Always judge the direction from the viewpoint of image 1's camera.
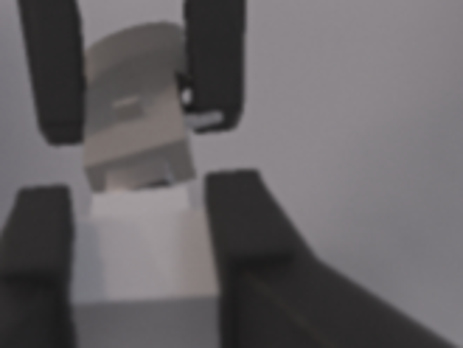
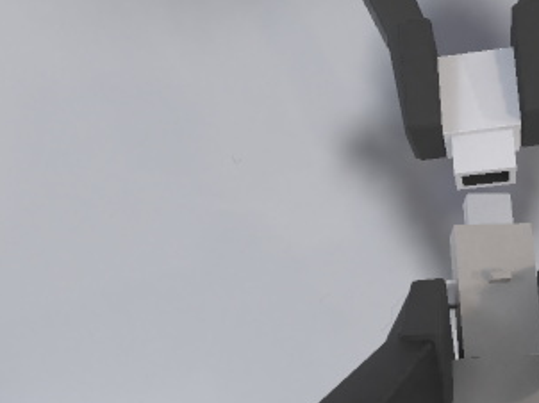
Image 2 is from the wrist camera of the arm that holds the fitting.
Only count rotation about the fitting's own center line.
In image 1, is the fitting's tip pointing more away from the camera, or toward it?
toward

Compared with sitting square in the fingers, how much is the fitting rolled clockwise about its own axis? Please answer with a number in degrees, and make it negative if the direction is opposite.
-12.6

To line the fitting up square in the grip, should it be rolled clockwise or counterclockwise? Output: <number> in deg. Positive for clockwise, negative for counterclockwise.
12.6

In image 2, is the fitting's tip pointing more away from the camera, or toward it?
away
